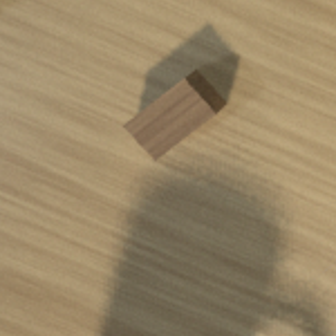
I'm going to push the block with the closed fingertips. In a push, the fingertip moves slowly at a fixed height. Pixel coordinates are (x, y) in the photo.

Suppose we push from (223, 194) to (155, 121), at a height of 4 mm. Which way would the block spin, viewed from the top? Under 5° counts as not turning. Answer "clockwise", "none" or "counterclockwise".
clockwise
